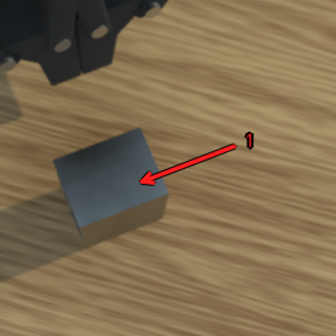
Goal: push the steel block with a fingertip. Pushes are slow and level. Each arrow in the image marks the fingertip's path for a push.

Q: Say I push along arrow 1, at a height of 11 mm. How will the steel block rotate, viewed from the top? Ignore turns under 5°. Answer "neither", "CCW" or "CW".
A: neither
